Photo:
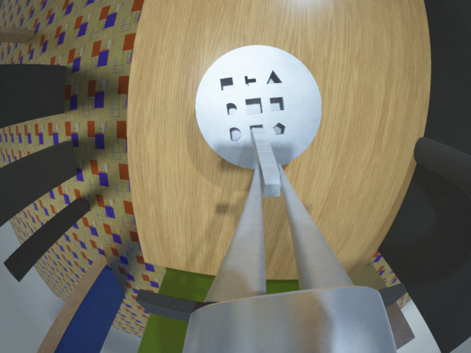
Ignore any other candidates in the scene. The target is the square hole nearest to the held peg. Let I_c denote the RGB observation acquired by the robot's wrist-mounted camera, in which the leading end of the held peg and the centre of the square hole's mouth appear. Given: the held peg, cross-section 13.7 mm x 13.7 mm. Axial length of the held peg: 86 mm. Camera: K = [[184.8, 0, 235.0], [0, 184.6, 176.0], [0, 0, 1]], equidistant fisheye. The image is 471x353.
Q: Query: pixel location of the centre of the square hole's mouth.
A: [256, 131]
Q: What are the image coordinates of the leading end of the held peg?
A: [257, 133]
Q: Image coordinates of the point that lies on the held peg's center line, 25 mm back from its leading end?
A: [261, 145]
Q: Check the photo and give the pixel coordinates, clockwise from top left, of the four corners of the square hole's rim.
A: [250, 126], [262, 124], [263, 136], [251, 138]
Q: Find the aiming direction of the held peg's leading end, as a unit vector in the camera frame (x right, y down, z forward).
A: [-0.04, -0.68, 0.73]
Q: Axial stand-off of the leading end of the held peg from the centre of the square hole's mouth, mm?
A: Can't tell exactly from nearly end-on: about 0 to 19 mm. A side view would settle it.
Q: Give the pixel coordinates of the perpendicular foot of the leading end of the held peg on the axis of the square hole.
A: [257, 132]
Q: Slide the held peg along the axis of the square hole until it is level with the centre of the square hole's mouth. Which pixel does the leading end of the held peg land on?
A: [256, 132]
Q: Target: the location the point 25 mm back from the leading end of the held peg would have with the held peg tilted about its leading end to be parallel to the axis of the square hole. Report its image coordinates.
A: [260, 136]
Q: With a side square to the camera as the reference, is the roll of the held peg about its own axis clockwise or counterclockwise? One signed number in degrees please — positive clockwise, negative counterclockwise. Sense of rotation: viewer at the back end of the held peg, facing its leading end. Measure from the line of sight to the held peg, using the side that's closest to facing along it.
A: 19
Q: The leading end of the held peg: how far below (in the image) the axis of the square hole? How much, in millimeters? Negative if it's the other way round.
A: 1.0
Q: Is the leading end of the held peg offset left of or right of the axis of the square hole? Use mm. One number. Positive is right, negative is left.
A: -0.2
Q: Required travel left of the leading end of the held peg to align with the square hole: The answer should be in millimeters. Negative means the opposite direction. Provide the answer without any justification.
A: -0.2
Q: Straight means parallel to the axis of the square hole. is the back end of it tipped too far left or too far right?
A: right
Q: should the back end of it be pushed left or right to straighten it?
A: left
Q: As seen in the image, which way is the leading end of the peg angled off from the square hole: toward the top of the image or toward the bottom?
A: top
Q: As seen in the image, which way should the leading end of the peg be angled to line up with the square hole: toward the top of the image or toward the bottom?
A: bottom
